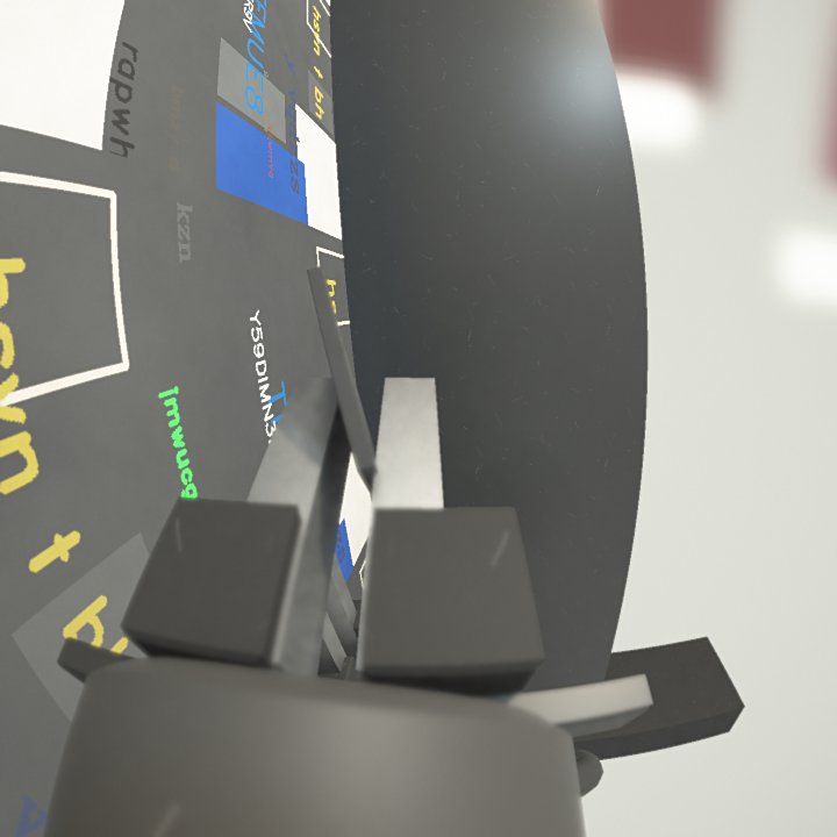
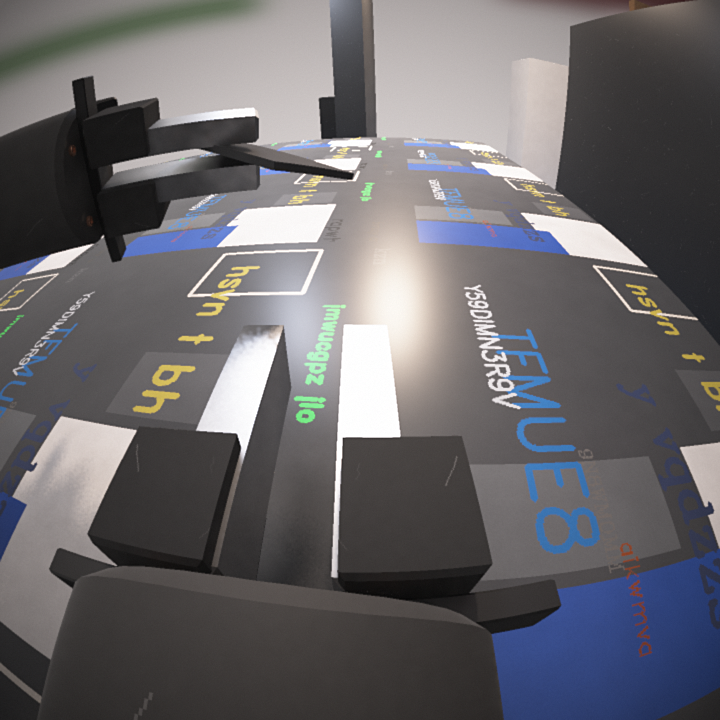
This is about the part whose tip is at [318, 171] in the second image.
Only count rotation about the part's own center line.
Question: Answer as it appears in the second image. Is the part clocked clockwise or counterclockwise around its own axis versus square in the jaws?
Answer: Clockwise

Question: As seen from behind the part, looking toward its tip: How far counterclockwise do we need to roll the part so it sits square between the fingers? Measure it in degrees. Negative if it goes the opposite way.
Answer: -18

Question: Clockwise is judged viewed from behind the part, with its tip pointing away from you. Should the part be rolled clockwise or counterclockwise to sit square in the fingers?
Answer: Clockwise

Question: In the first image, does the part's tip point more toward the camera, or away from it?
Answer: Away
